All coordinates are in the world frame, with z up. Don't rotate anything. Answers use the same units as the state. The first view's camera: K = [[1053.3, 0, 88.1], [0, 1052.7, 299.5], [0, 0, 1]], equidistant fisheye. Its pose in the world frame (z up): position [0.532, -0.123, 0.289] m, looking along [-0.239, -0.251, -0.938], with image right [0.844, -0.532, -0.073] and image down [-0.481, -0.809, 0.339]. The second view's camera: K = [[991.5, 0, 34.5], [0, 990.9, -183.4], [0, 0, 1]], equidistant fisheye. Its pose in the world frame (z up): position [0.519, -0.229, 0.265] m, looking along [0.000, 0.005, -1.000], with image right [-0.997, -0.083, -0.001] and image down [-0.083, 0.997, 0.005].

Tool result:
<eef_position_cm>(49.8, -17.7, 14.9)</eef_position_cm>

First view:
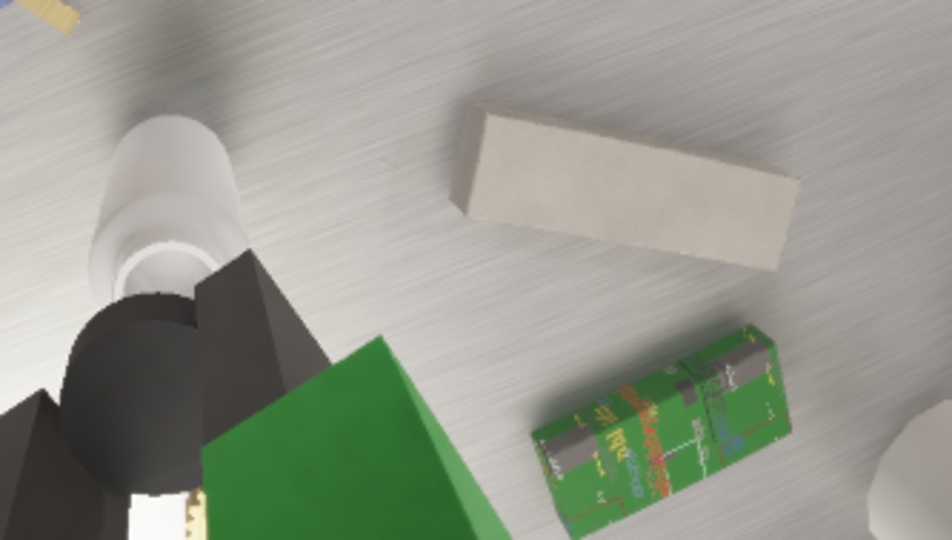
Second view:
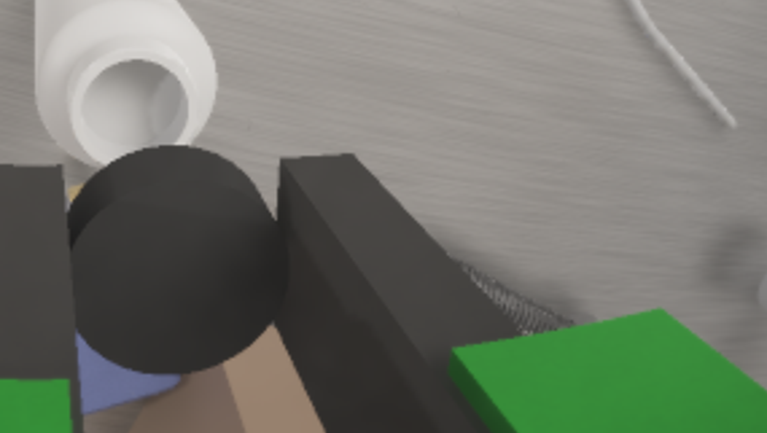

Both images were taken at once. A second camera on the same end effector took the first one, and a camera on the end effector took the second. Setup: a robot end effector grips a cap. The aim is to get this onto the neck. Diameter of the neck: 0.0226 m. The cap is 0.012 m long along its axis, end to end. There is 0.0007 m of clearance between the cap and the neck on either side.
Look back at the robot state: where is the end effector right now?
(49.8, -17.7, 14.9)
